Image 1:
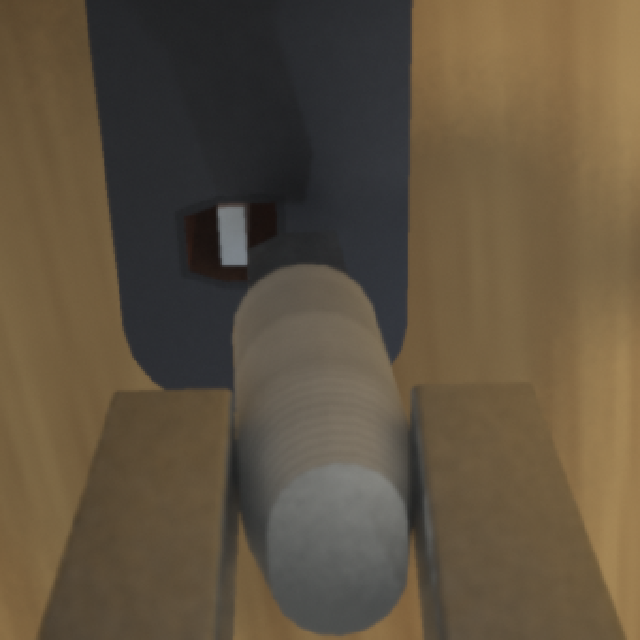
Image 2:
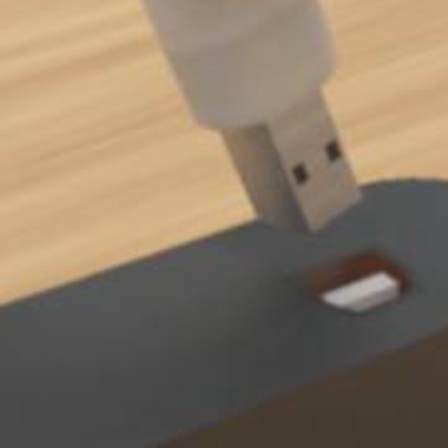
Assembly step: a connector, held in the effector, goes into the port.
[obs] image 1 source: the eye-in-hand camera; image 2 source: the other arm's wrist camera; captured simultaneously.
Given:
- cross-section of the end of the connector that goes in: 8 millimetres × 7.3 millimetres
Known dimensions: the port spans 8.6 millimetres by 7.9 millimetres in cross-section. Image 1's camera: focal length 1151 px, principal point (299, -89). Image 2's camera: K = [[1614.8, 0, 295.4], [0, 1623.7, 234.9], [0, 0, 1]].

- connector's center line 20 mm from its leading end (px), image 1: (315, 411)
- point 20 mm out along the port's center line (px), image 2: (356, 63)
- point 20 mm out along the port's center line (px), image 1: (217, 434)

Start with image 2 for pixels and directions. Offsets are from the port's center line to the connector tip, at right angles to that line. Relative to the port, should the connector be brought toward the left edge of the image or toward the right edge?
It should be brought toward the right edge.

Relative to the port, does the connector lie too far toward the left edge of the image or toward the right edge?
It lies too far toward the left edge.
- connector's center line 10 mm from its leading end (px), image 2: (275, 108)
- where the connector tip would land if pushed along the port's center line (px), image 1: (292, 233)
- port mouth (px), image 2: (359, 281)
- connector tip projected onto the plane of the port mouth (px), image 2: (316, 260)

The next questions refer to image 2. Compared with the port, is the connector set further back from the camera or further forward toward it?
Further back

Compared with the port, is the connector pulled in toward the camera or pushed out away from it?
Pushed out
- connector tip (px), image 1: (292, 278)

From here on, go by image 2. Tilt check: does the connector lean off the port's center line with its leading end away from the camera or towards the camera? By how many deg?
6° away

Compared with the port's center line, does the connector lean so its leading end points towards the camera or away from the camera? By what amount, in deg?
6° away
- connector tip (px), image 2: (314, 204)
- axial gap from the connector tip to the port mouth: 0.0055 m

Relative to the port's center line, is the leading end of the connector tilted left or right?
right
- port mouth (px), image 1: (232, 243)
